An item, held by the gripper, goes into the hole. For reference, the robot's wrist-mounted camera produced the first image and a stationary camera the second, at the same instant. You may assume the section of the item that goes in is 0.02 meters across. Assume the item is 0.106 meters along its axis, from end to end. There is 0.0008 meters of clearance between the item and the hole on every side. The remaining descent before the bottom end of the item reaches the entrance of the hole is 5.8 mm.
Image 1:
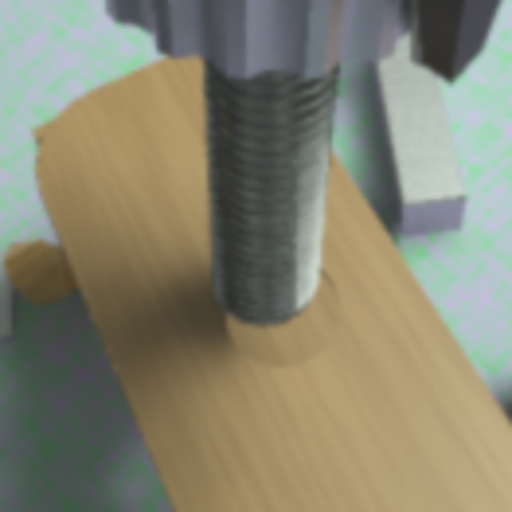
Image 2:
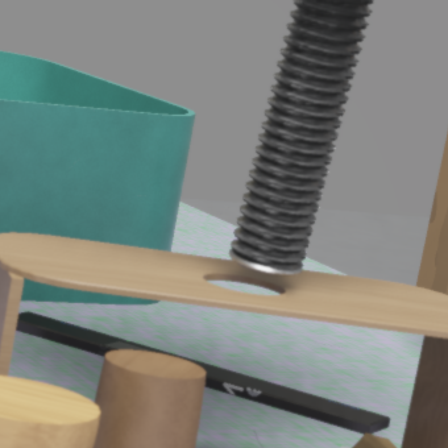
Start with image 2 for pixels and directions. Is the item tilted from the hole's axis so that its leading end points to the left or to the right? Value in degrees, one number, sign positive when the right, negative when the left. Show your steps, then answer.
Leading end at (264,263)
50 mm back along its center line: (313,76)
If it were straight, that would be at (301,70)
The difference has a component of 13.4 px to the right
At about 4.03 px/mm, that's 13.4 / 4.03 = 3.3 mm
Its upper end leans asin(3.3 / 50) = 4° that way, so its leading end points to the left
=> -4
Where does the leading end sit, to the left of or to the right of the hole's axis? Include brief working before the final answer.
Leading end at (264,263), hole at (244,284)
Gap along the axis ≈ 5.8 mm
Pushed straight in, it lands at (260,285)
Its miss has a component of 16.3 px to the right
Scale that way ≈ 3.93 px/mm
Offset = 16.3 / 3.93 = 4.1 mm
=> Right
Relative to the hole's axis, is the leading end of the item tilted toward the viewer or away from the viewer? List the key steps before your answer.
If it were straight, the item would be seen about 80° from end-on
It's seen about 74° from end-on
Its upper end leans 80 - 74 = 6° toward the viewer, so its leading end points away from the viewer
=> Away
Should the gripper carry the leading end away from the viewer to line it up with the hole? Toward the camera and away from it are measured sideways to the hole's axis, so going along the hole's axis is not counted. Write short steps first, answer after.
Image 2: leading end at (264,263), hole at (244,284)
Image 1: leading end at (264,279), hole at (282,310)
Let g be the gap along the axis, d the offset away from image 2's camera, and s the offset to the right in image 2
s ≈ 4.1 mm
In image 2 it looks 6.1 mm out along the axis: 0.98 g + 0.18 d = 6.1
In image 1 it looks -2.6 mm across the axis (right is positive): -1.0 d - 0.08 s = -2.6
Solving: g = 5.8 mm, d = 2.3 mm
=> No
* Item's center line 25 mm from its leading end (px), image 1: (266,206)
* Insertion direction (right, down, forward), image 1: [0.04, 0.62, 0.78]
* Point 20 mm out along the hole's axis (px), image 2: (258,208)
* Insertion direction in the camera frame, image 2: [-0.16, 0.96, 0.22]
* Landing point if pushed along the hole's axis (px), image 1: (266,292)
